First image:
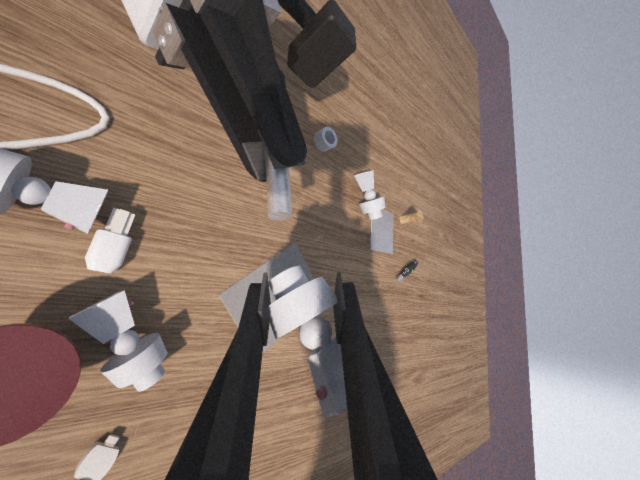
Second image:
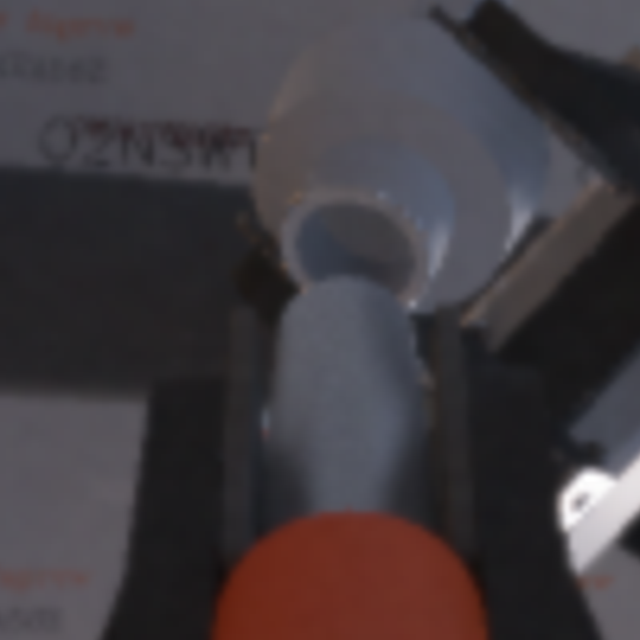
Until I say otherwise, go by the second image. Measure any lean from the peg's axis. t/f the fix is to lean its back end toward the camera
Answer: false

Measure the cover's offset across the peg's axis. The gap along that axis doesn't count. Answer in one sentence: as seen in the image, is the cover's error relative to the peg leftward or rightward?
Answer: Its error is rightward.

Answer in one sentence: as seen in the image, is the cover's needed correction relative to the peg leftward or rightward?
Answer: Its needed correction is leftward.

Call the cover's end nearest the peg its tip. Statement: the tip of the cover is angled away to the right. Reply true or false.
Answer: false

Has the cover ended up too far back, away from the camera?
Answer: Yes
